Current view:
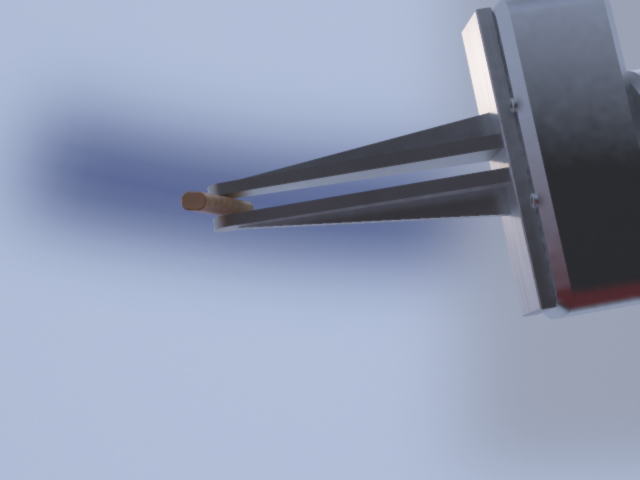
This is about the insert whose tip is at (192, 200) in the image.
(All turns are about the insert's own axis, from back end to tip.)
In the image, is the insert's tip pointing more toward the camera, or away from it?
Toward
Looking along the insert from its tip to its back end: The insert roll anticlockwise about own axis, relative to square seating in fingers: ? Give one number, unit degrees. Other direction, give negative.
-16
